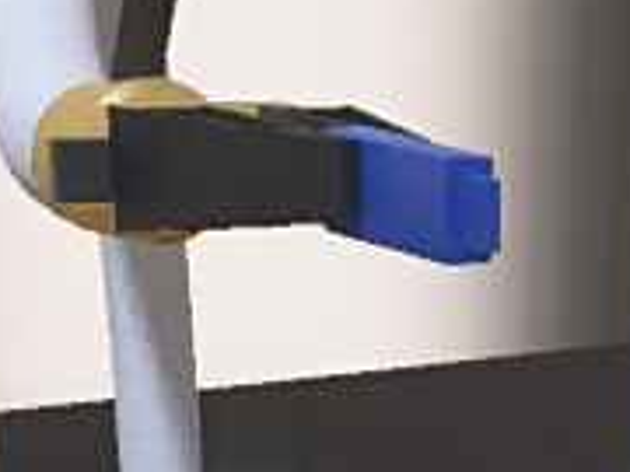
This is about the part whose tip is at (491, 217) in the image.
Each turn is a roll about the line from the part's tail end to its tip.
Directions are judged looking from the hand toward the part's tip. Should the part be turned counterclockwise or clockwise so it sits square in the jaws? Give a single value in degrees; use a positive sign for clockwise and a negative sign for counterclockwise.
-2

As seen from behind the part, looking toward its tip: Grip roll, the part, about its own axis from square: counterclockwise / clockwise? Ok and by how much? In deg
Clockwise, 2°

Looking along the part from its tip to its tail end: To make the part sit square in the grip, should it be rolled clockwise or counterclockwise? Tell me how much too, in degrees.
Clockwise, 2°
